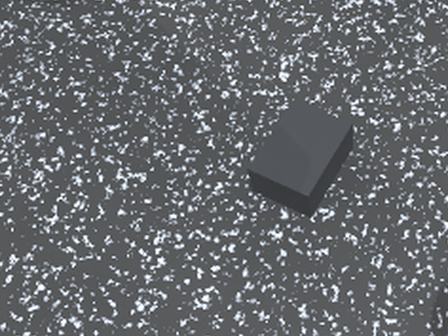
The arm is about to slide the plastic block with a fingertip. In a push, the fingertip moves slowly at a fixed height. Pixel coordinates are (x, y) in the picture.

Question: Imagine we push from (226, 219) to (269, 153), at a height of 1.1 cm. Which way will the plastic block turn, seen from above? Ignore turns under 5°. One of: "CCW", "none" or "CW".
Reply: CW
